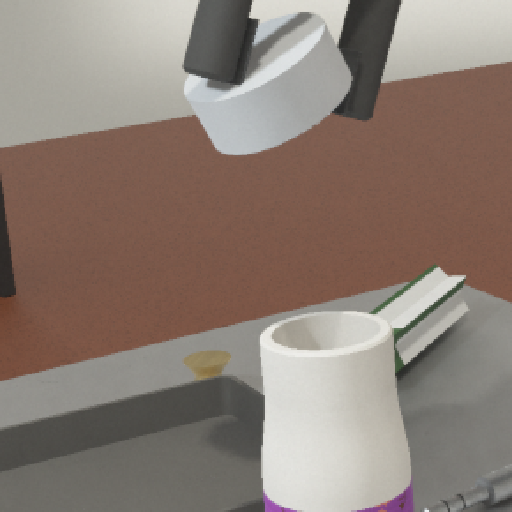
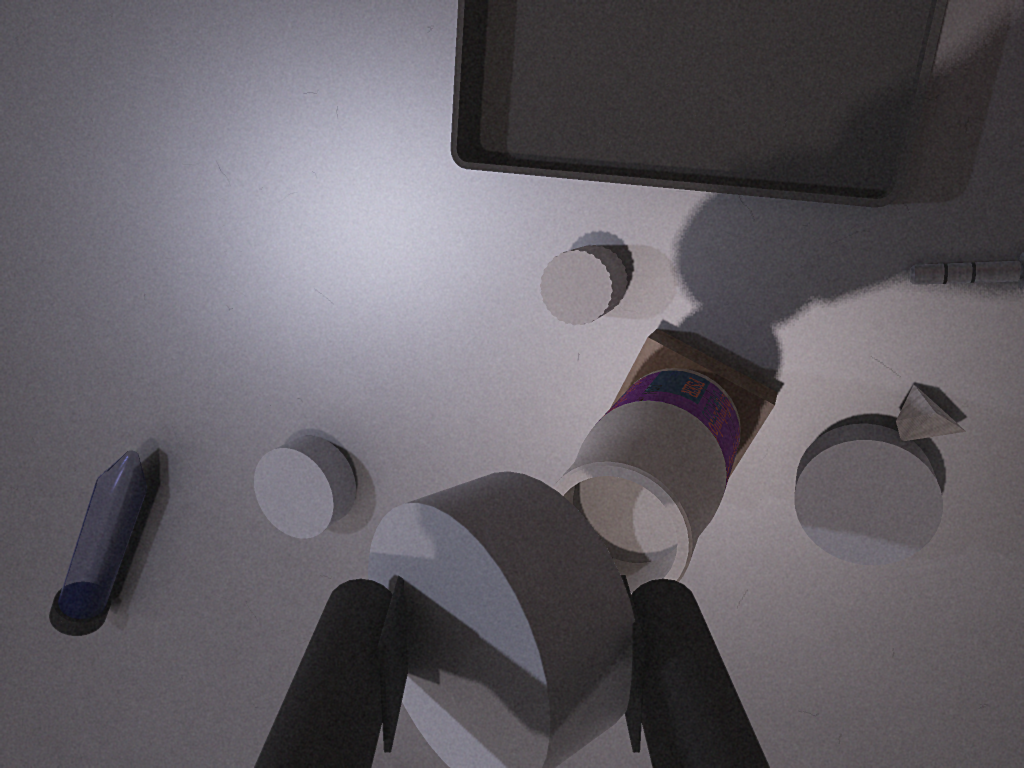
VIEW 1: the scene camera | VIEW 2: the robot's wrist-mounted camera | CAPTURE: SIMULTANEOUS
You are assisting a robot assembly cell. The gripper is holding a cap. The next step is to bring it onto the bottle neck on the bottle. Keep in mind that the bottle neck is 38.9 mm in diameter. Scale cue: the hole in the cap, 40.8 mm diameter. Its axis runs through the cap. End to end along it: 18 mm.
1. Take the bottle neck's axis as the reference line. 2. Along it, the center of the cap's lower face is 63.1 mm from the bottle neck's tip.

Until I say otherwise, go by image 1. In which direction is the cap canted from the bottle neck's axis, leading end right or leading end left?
Right
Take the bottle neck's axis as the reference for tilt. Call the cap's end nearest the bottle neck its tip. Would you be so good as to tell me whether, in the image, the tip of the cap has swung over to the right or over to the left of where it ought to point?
It has swung 22° over to the right.
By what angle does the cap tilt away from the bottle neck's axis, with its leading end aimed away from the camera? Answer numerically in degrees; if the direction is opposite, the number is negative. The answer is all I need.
14
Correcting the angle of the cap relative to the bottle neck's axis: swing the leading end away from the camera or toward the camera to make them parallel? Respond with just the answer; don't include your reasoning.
Toward
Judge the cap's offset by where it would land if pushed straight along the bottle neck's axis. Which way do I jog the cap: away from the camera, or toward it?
toward
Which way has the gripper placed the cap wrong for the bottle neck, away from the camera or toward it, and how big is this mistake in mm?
Away from the camera, 16.8 mm.
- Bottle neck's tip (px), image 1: (325, 331)
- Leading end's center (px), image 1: (282, 109)
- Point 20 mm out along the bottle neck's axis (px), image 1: (320, 265)
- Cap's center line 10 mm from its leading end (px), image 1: (267, 80)
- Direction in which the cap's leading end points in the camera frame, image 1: [0.42, 0.77, 0.48]
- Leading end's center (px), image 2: (534, 601)
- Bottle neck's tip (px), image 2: (613, 535)
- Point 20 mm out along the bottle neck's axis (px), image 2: (591, 573)
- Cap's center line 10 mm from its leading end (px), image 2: (488, 624)
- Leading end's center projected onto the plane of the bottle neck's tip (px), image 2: (624, 469)
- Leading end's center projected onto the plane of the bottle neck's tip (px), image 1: (299, 315)
